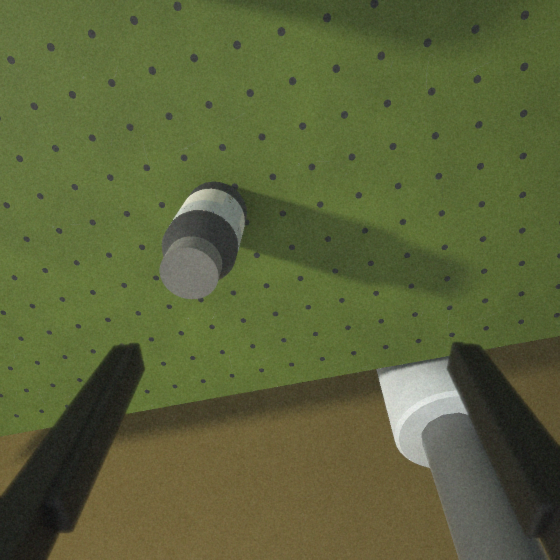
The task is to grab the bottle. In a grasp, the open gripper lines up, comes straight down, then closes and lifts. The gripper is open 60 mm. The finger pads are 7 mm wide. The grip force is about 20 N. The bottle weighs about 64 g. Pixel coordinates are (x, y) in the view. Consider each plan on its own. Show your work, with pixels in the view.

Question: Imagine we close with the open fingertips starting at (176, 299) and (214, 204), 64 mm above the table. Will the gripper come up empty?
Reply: Way in: clear.
The fingers overlap it by 21 mm from their tips.
Width at the pads: 33 mm
Once gripped, the pads press on it about 30° from head-on.
Weight: about 64 g
Center of mass: (206, 234), 2 mm horizontally from the middle of where it's gripped
The pads can hold that.
Answer: No

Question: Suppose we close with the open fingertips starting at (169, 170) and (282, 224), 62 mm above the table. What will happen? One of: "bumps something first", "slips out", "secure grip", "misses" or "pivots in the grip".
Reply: Way in: clear.
Between the pads: nothing. They close 12 mm to the side of it.
Answer: misses

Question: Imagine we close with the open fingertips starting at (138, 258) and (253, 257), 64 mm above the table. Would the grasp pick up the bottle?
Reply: Way in: clear.
The fingers overlap it by 21 mm from their tips.
Width at the pads: 33 mm
Once gripped, the pads press on it about 30° from head-on.
Weight: about 64 g
Center of mass: (206, 234), 2 mm horizontally from the middle of where it's gripped
The pads can hold that.
Answer: Yes

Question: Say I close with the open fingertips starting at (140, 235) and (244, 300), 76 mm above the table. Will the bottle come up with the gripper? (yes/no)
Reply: Way in: clear.
The fingers overlap it by 9 mm from their tips.
Width at the pads: 27 mm
Once gripped, the pads press on it head-on.
Weight: about 64 g
Center of mass: (206, 234), 1 mm horizontally from the middle of where it's gripped
The pads can hold that.
Answer: yes

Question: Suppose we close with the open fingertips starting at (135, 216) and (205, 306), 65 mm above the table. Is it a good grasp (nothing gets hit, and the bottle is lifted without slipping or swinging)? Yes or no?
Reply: Way in: clear.
The fingers overlap it by 20 mm from their tips.
They meet a corner or a slope.
That's too steep for friction to hold.
Answer: No
